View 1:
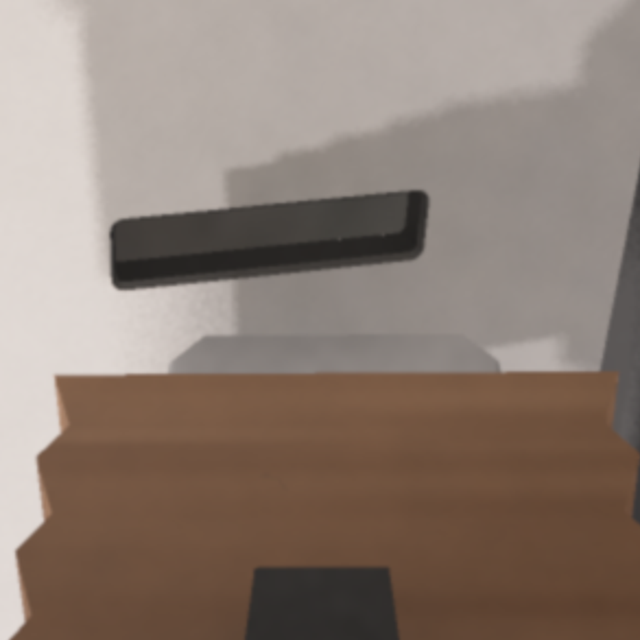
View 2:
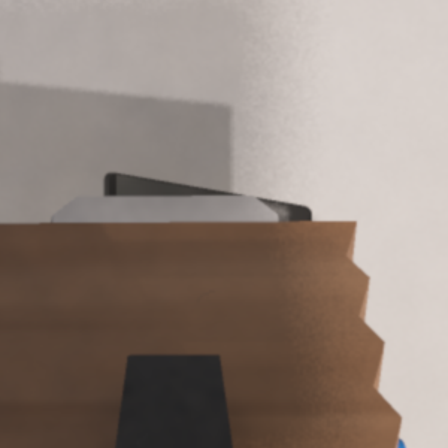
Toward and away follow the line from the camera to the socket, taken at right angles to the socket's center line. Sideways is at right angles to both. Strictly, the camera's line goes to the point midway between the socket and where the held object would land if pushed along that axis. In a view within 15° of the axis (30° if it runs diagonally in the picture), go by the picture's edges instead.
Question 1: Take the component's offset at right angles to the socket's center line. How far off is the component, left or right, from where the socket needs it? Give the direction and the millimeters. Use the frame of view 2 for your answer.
4.3 mm left

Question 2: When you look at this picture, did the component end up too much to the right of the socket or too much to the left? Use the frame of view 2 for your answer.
left

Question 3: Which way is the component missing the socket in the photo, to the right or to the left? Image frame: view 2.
It's missing it to the left.

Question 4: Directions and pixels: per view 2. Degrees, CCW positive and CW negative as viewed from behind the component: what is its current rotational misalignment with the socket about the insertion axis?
2.9°

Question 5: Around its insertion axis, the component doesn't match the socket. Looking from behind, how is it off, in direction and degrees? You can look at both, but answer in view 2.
Counter-clockwise by 2.9°

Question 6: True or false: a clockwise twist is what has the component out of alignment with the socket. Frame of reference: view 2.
False

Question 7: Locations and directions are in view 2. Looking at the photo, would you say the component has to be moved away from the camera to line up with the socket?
Yes

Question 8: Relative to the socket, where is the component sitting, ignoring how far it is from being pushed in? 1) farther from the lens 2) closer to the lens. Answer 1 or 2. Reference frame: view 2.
2

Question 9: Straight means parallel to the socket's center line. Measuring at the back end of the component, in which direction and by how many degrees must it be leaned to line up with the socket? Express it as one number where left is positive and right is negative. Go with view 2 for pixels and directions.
+15.9°

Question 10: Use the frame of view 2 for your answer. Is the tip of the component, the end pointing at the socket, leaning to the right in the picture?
No
